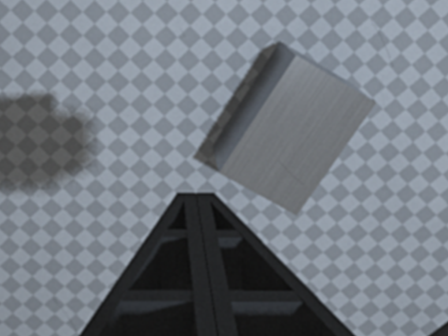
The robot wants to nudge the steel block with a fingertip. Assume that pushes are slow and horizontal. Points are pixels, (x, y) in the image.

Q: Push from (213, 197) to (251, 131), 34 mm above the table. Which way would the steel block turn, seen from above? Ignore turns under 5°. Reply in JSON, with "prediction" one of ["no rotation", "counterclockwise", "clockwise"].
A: {"prediction": "clockwise"}
